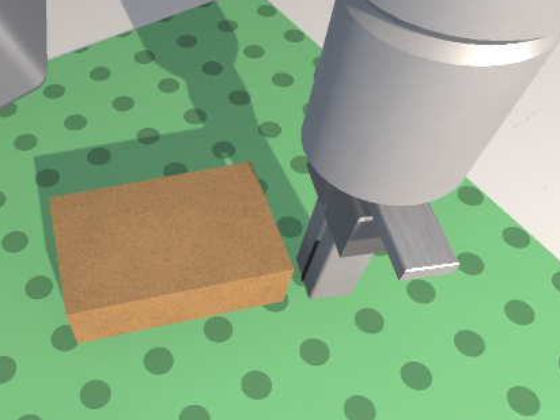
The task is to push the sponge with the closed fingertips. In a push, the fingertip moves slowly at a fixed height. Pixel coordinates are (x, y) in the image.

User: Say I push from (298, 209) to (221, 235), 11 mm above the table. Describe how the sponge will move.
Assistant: It slides along with almost no turn.

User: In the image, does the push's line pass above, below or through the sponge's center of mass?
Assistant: Through it

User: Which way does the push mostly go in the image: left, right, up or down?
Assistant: left
